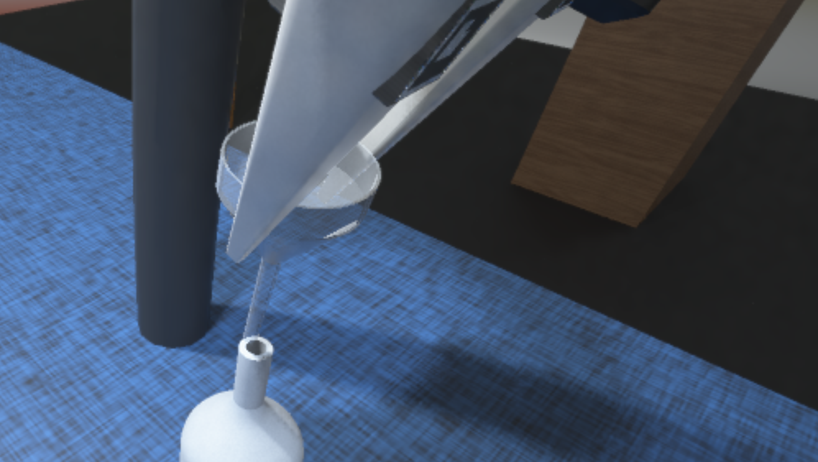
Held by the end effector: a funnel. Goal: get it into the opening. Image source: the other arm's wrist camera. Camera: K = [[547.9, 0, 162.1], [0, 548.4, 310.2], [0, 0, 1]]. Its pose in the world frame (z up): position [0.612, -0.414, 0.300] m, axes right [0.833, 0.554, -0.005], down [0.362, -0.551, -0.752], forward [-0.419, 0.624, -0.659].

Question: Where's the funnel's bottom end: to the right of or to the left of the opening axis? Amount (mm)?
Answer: left, 2.7 mm

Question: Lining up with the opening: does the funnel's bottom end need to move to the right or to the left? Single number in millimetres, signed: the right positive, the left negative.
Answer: +2.7

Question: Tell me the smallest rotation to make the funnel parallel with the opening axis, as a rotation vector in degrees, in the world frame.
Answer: [-4, -7, 0]

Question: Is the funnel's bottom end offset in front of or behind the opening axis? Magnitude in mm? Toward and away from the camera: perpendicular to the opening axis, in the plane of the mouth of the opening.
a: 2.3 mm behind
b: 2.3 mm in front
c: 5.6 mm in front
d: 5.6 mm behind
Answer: b

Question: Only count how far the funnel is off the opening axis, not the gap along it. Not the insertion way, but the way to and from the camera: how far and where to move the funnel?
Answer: 2.3 mm farther from the camera

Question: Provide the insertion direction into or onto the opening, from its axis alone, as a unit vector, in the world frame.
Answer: [0.00, 0.00, -1.00]

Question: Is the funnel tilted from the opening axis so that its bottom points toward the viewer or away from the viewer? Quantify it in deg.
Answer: away, 6°

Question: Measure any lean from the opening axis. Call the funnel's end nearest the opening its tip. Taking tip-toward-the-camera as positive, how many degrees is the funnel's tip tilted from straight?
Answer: -6 degrees

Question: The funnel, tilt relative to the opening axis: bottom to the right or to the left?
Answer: left

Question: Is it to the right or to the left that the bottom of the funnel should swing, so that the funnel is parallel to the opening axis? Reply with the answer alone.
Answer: right

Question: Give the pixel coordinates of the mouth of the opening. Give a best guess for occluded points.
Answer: (256, 347)

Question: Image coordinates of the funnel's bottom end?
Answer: (250, 337)

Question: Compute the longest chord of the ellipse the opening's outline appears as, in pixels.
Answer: 21 px

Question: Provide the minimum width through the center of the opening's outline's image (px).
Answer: 15 px

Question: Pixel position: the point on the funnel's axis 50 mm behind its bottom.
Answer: (279, 232)

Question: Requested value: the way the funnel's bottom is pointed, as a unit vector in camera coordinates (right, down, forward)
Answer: [-0.06, 0.66, 0.75]

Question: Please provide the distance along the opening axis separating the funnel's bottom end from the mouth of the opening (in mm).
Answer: 6.6 mm

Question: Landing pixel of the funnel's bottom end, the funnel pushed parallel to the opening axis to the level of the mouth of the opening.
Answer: (248, 350)

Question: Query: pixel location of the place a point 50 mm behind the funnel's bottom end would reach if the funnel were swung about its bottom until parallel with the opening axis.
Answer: (266, 219)

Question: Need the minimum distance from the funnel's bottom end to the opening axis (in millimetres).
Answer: 3.6 mm

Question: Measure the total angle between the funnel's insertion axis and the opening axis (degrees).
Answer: 8°
